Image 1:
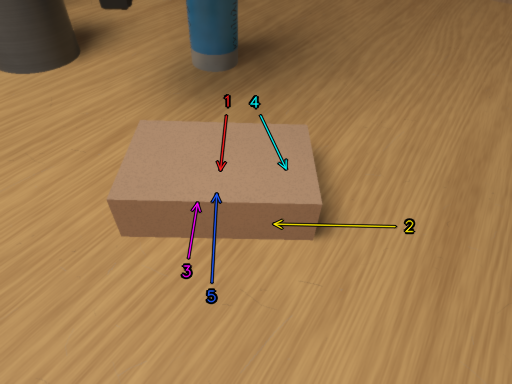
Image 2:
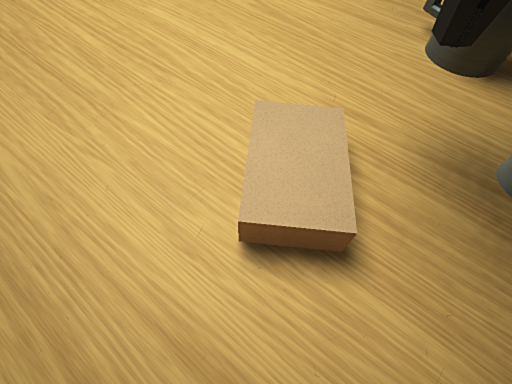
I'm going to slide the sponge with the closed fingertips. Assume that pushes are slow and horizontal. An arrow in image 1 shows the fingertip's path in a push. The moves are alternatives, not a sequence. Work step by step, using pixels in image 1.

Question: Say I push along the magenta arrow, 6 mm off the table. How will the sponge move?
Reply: Center of mass: (221, 176)
Path: (188, 258) to (197, 203)
Looking along the push, its line passes 12 mm left of the center of mass.
Pushing on the left turns it clockwise.
Answer: It slides, and turns clockwise by about 10° (seen from above).

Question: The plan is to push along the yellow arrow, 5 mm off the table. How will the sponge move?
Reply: Center of mass: (221, 176)
Path: (395, 226) to (274, 224)
Looking along the push, its line passes 25 mm left of the center of mass.
Pushing on the left turns it clockwise.
Answer: It slides, and turns clockwise by about 10° (seen from above).

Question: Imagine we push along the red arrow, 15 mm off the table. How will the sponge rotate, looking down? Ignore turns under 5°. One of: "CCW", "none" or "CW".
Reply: Center of mass: (221, 176)
Path: (226, 115) to (220, 169)
Looking along the push, its line passes 1 mm right of the center of mass.
That leaves almost no lever to turn it.
Answer: none

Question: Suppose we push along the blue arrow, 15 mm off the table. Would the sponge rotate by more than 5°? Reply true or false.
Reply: Center of mass: (221, 176)
Path: (211, 282) to (216, 194)
Looking along the push, its line passes 2 mm left of the center of mass.
That leaves almost no lever to turn it.
Answer: false
